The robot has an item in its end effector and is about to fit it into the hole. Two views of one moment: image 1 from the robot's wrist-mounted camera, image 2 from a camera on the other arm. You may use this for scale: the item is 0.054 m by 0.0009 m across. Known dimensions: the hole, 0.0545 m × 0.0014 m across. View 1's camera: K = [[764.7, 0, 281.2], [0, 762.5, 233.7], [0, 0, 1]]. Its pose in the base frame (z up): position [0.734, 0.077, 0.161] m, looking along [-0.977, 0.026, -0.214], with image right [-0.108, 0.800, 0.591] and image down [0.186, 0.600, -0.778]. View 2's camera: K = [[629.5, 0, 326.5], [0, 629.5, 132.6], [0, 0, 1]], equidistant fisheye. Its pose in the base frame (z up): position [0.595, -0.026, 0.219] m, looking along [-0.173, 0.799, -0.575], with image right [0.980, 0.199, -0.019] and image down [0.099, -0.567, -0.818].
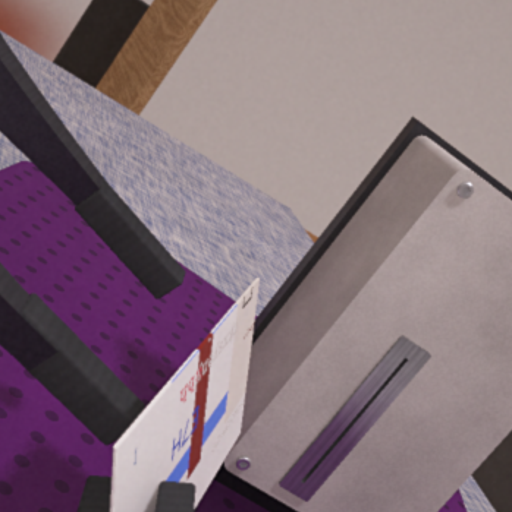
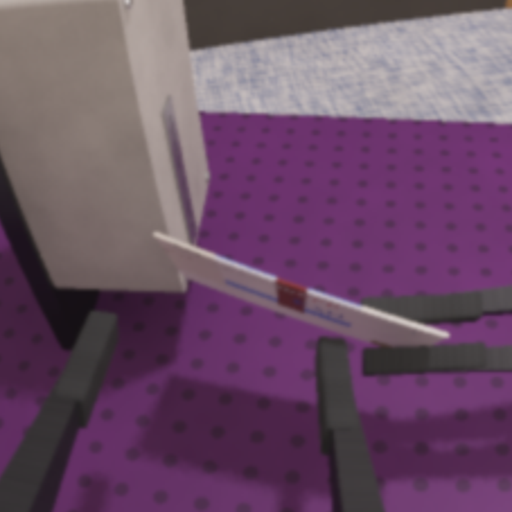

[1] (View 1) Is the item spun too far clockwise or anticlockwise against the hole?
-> anticlockwise

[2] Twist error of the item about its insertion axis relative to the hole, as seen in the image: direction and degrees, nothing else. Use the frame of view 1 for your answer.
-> counterclockwise 29°

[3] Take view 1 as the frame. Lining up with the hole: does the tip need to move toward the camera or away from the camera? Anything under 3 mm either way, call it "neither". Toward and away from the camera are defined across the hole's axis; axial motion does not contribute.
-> away

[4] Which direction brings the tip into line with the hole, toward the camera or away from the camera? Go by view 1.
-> away

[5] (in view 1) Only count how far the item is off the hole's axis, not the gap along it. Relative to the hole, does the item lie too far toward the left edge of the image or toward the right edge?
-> It lies too far toward the left edge.

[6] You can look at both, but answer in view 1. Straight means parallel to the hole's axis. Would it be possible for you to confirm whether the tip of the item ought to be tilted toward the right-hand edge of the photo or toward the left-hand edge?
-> It ought to be tilted toward the left-hand edge.
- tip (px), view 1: (248, 358)
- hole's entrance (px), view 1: (353, 422)
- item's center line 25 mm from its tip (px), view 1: (218, 401)
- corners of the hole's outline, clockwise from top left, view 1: (403, 359), (406, 362), (305, 481), (302, 479)
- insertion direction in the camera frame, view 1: [-0.06, -0.31, 0.95]
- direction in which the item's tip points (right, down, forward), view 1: [0.28, -0.32, 0.90]
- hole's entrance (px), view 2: (182, 177)
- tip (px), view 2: (170, 257)
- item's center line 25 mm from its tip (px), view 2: (242, 284)
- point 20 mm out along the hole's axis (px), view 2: (235, 176)
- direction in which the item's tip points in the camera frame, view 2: [-0.95, -0.31, 0.09]
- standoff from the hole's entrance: 3.4 mm
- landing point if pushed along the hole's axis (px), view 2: (160, 257)
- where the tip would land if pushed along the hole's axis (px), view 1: (248, 353)

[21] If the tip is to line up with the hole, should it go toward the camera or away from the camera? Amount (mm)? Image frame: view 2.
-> away, 31.3 mm

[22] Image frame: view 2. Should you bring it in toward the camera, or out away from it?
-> Out away from it

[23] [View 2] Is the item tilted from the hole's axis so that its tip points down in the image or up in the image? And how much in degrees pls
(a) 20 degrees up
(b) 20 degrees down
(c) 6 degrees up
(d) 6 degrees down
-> a

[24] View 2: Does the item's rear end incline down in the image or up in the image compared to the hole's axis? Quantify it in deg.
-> down, 20 degrees
